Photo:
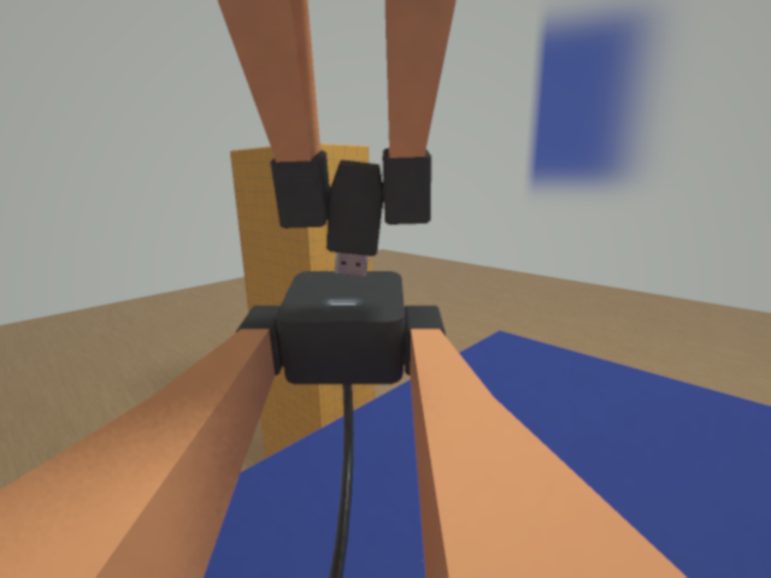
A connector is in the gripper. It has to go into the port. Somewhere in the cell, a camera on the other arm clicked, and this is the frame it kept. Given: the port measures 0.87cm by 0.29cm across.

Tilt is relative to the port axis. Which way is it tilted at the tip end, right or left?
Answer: left
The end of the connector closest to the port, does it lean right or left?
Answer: It leans left.
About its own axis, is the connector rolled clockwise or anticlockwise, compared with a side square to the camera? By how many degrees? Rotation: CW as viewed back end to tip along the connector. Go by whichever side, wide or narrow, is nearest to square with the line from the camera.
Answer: 2 degrees clockwise
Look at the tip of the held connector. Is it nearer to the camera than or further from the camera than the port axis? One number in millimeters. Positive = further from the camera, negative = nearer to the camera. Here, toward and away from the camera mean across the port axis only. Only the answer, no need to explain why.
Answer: -2.2
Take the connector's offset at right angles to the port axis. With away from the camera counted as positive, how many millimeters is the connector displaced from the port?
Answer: -2.2 mm
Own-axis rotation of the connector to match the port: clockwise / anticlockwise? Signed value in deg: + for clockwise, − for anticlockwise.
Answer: 0
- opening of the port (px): [342, 302]
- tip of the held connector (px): [350, 273]
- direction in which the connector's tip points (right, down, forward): [-0.12, 0.88, 0.46]
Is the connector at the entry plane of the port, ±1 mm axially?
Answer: no
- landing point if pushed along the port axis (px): [351, 305]
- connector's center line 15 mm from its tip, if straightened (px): [347, 216]
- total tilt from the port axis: 7 degrees
